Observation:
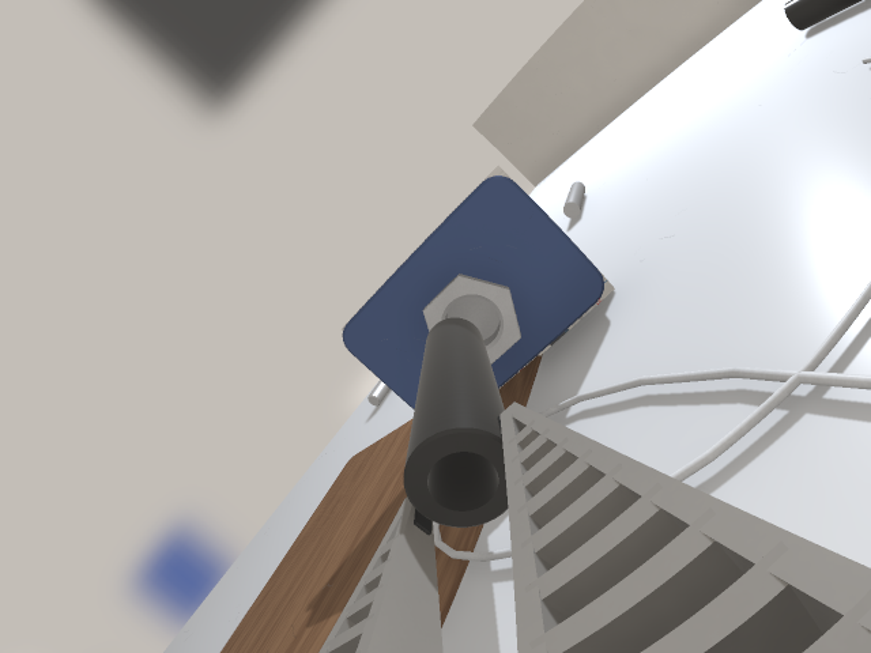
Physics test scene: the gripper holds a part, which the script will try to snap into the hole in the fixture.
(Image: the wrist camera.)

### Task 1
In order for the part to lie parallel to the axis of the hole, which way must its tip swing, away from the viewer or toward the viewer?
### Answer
toward
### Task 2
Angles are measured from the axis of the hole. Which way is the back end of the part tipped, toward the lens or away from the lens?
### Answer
Toward the lens
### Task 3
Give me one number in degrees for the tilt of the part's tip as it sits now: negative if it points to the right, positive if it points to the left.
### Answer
+5°
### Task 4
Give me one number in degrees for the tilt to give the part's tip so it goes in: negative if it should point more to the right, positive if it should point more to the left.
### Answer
-5°
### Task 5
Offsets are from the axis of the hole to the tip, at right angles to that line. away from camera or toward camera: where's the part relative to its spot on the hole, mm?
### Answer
away from camera, 6 mm
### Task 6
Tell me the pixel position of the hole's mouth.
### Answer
(472, 324)
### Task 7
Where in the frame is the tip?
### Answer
(454, 346)
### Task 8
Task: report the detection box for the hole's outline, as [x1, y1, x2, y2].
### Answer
[444, 298, 499, 350]
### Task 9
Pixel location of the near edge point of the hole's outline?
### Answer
(477, 298)
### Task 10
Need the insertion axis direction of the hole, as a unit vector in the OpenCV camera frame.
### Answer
[0.13, -0.34, 0.93]
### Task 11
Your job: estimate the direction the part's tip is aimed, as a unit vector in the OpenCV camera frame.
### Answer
[0.03, -0.23, 0.97]
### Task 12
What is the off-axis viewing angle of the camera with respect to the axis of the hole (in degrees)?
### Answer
19 degrees
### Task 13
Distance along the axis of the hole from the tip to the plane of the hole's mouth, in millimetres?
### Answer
16 mm
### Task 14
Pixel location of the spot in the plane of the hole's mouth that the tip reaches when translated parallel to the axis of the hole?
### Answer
(457, 333)
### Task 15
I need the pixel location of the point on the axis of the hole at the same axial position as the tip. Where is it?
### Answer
(470, 336)
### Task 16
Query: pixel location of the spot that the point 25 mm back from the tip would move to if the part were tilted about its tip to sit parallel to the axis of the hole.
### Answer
(449, 368)
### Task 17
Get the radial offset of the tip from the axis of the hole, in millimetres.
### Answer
8 mm
